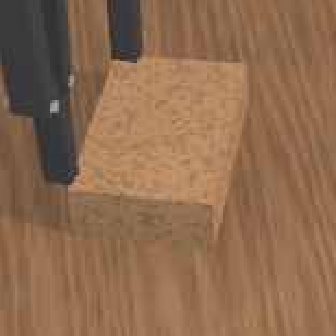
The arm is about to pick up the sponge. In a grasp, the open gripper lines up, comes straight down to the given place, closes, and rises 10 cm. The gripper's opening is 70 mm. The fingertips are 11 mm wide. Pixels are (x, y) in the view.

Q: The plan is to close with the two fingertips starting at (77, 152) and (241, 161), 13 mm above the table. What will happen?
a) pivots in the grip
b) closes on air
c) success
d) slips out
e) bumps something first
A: c
